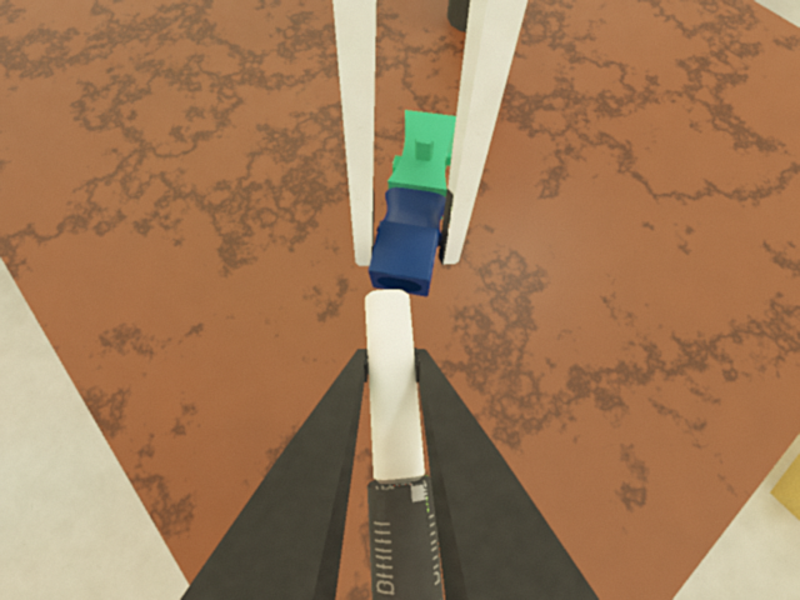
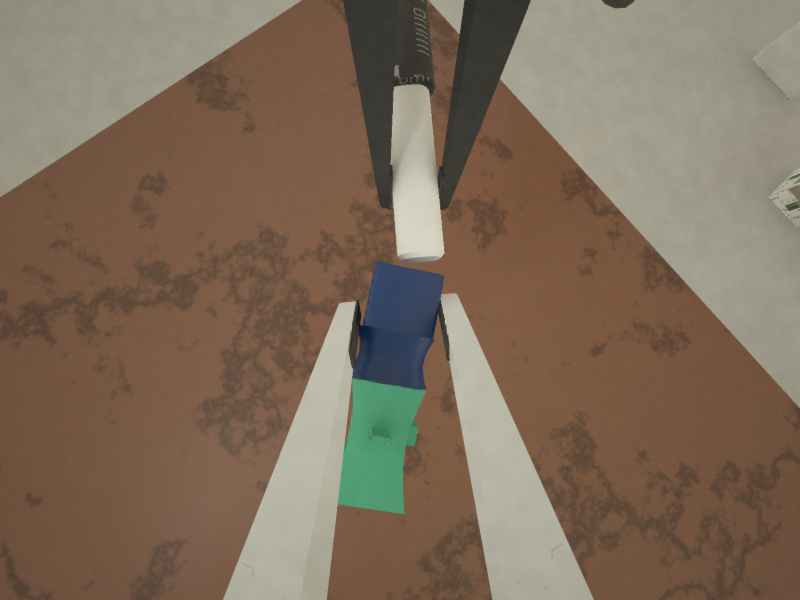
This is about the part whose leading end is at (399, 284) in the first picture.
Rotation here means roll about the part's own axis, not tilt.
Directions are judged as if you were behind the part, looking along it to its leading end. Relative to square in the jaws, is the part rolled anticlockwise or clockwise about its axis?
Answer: Clockwise
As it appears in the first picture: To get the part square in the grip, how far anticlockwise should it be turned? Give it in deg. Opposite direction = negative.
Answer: -9
